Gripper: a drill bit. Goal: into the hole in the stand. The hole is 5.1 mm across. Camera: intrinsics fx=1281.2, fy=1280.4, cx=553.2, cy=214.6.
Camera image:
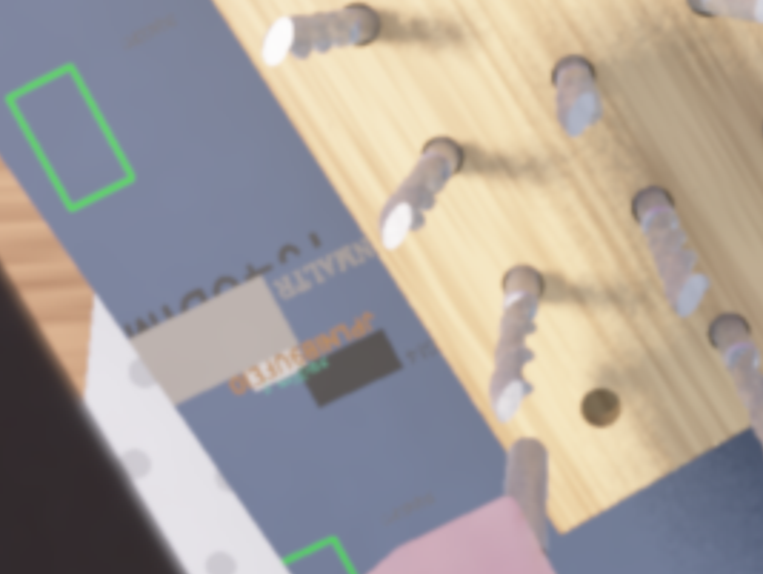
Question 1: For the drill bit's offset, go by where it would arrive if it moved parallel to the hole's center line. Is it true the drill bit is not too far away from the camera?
Yes
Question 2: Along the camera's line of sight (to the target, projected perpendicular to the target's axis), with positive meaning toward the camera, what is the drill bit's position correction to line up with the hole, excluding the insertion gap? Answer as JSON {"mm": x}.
{"mm": -4.9}
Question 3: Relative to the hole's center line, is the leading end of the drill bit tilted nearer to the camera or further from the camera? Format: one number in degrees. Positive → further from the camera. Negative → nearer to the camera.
0
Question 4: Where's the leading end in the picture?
[528, 454]
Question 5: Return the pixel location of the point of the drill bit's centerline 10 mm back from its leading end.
[525, 494]
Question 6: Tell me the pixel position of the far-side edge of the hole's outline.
[601, 428]
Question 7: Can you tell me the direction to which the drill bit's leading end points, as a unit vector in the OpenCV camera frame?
[0.00, -0.18, 0.98]
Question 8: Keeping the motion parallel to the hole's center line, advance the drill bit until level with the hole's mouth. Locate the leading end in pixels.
[532, 370]
